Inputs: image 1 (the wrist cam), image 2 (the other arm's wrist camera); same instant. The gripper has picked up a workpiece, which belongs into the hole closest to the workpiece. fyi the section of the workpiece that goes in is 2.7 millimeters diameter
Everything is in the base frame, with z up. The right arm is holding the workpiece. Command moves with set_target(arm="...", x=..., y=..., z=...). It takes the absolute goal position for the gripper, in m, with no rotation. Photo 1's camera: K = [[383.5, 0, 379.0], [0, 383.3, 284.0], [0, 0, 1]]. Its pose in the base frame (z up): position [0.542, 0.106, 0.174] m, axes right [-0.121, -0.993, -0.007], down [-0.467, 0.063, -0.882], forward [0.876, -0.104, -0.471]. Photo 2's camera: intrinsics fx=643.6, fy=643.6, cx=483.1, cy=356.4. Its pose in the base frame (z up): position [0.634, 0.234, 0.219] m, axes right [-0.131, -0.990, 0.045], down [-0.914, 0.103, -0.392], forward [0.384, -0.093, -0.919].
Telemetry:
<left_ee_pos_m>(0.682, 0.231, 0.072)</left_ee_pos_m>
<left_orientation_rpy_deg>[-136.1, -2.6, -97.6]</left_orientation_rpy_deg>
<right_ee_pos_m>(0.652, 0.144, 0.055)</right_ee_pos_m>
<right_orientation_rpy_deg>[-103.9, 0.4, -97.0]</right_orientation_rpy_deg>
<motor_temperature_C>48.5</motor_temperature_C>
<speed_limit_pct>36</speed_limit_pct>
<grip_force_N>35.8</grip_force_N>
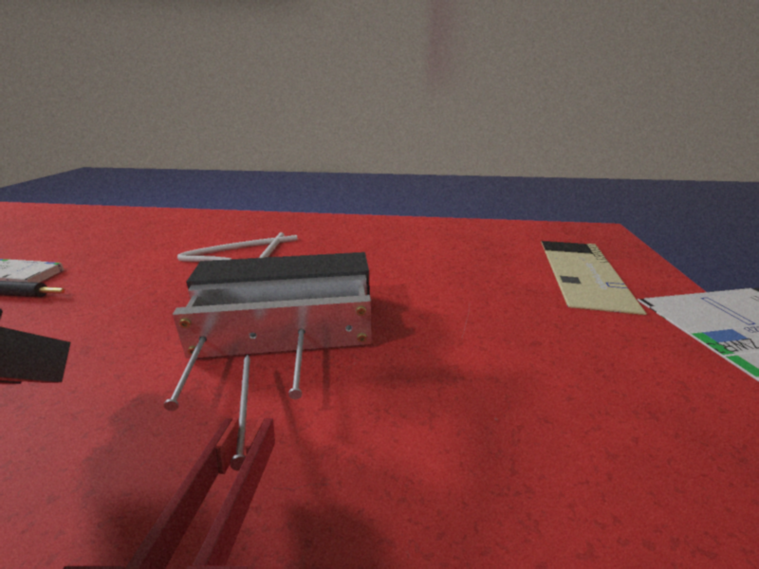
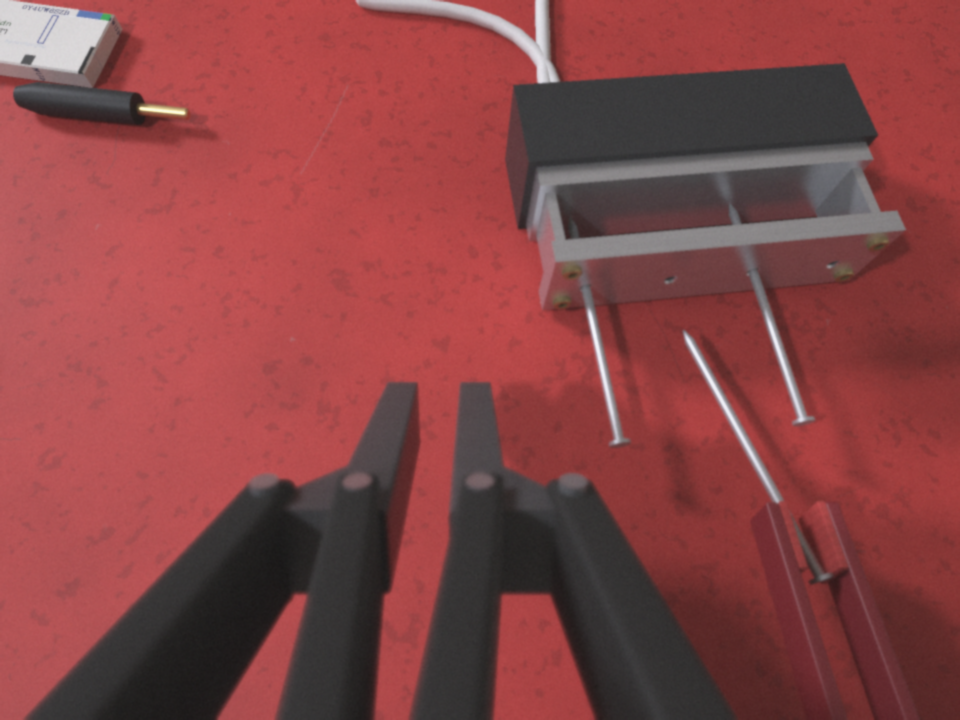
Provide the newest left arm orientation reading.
[-136.1, -2.6, -97.6]
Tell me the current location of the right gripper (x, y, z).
(0.652, 0.144, 0.055)
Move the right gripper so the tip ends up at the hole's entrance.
set_target(arm="right", x=0.669, y=0.144, z=0.056)
